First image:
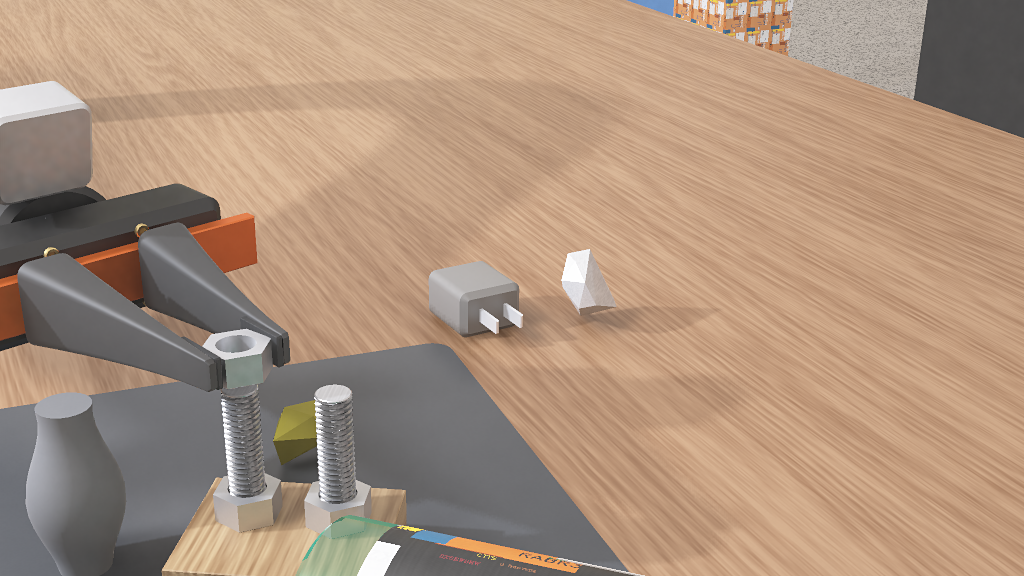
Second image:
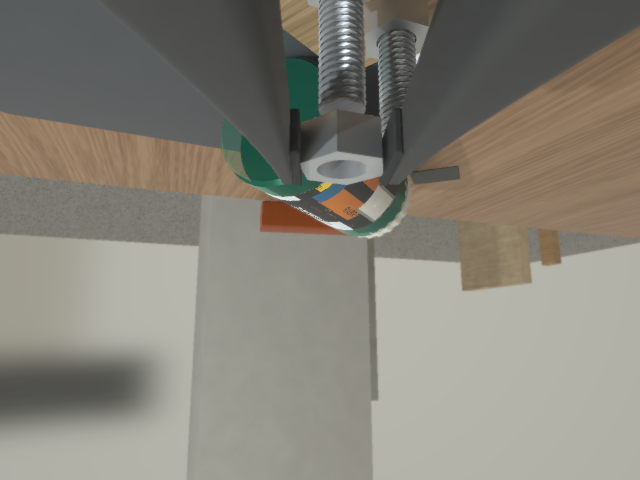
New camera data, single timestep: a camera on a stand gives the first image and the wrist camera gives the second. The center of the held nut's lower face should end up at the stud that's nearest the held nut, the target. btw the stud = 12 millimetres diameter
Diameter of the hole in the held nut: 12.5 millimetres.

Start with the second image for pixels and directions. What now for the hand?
It's lined up and straight, so slide it straight on.
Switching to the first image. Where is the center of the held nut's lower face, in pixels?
(238, 373)
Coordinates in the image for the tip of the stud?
(239, 387)
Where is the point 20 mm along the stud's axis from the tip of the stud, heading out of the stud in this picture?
(234, 329)
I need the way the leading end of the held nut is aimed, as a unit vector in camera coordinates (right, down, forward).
[-0.02, 0.92, 0.40]
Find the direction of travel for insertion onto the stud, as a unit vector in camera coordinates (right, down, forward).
[-0.01, 0.92, 0.40]
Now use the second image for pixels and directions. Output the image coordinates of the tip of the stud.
(342, 111)
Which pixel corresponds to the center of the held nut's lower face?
(341, 130)
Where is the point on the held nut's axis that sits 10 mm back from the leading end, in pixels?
(342, 169)
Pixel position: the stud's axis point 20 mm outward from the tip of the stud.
(343, 189)
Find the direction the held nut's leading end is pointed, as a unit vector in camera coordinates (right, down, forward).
[0.00, -0.98, 0.19]
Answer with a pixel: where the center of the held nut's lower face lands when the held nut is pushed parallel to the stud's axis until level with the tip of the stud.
(341, 112)
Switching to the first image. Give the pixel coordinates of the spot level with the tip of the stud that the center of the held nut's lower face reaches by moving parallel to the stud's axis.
(239, 387)
